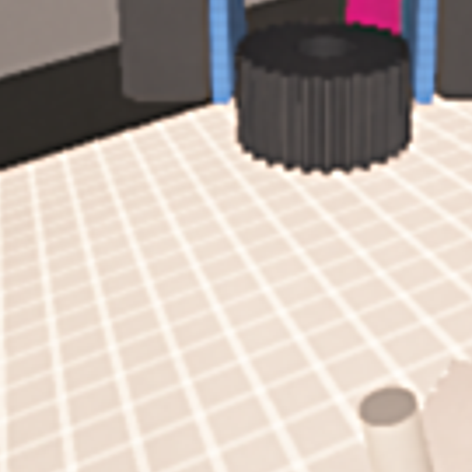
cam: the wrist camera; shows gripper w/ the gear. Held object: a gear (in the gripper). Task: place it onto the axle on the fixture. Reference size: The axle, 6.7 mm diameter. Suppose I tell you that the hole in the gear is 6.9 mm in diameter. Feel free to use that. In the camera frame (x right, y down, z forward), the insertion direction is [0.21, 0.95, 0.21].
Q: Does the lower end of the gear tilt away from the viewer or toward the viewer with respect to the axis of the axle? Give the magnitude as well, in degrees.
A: 5° away

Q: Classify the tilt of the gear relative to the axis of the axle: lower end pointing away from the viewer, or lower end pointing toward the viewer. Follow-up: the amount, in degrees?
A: 5° away

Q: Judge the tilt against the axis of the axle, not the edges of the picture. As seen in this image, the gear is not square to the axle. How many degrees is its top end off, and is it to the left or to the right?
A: 12 degrees, to the right

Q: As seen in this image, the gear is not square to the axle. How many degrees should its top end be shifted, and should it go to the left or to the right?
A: 12 degrees, to the left

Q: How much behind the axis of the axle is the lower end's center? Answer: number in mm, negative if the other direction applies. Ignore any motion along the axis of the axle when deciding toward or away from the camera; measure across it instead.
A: 16

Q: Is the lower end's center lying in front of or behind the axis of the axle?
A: behind

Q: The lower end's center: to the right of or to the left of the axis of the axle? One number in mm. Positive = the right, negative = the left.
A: 0

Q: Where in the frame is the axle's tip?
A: [387, 406]

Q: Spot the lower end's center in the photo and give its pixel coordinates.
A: [324, 135]

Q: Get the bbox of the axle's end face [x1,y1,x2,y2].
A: [357, 386, 418, 427]

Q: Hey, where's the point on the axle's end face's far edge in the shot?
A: [383, 387]

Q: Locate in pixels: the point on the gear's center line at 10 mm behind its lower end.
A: [324, 56]

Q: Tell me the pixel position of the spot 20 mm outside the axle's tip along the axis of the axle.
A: [349, 239]

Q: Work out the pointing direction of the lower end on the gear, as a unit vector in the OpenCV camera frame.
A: [0.00, 0.96, 0.29]

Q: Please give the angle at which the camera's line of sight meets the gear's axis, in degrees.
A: 65

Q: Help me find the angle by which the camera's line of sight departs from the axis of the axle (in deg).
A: 54

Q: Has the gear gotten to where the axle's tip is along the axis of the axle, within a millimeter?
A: no

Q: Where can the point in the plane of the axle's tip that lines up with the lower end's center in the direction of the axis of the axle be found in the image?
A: [368, 325]

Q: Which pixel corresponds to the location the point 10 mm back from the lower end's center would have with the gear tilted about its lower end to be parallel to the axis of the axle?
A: [306, 56]
